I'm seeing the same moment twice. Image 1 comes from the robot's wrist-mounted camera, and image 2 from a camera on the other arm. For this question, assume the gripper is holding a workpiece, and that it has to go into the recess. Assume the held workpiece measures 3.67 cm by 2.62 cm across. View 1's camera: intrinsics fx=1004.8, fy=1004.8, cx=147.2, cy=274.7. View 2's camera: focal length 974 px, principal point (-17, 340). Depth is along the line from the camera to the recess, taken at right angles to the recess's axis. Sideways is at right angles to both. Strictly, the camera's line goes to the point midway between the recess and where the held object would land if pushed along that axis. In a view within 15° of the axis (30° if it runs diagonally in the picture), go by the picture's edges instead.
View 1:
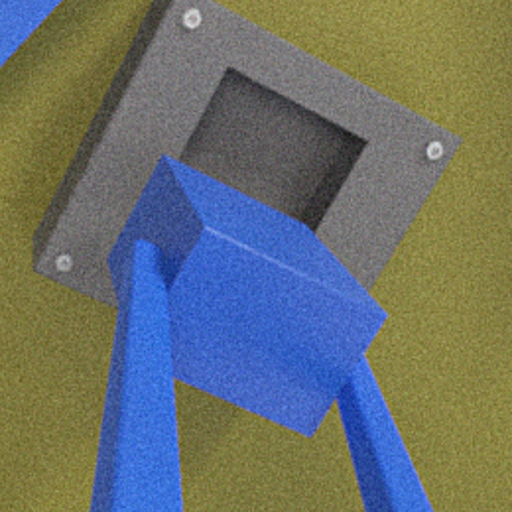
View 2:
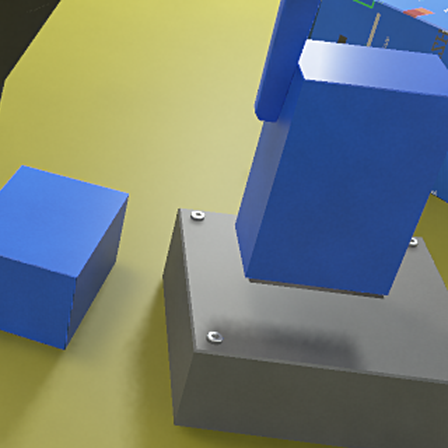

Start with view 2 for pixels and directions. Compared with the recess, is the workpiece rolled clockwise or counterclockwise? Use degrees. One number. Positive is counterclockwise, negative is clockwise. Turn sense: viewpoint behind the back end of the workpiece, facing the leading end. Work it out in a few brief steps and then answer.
Across its leading end, its midline runs from (239, 251) to (376, 268)
Matched to the recess, that would run from (239, 251) to (376, 268)
So it's rolled about 0°
Final answer: 0
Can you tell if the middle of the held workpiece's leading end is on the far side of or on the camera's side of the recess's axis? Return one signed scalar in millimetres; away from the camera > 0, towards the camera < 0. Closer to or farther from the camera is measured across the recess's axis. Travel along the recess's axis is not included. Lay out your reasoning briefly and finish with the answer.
View 2: leading end at (307, 259), recess at (308, 263)
View 1: leading end at (207, 241), recess at (269, 157)
Let g be the gap along the axis, d the offset away from view 2's camera, and s the offset to the right in view 2
s ≈ -0.6 mm
In view 2 it looks 1.0 mm out along the axis: 0.87 g + 0.5 d = 1.0
In view 1 it looks 22.7 mm across the axis (down is positive): -1.0 d + 0.04 s = 22.7
Solving: g = 14.2 mm, d = -22.7 mm
Final answer: -22.7
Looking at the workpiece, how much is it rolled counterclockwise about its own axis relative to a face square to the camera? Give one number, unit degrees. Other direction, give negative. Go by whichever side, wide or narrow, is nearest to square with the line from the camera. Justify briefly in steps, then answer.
Across its leading end, its midline runs from (239, 251) to (376, 268)
Square to the camera, that would run from (240, 240) to (377, 279)
So it's rolled about 18° counterclockwise
Final answer: 18
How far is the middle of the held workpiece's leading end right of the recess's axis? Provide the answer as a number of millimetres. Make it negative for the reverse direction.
-0.6
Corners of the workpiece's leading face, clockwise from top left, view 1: (162, 153), (306, 225), (248, 323), (106, 258)
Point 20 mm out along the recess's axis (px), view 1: (291, 178)
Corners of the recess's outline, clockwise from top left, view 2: (238, 231), (364, 246), (384, 299), (249, 282)
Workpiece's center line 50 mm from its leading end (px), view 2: (368, 82)
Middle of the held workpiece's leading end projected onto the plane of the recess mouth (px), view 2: (293, 302)
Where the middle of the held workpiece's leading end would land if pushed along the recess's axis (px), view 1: (196, 223)
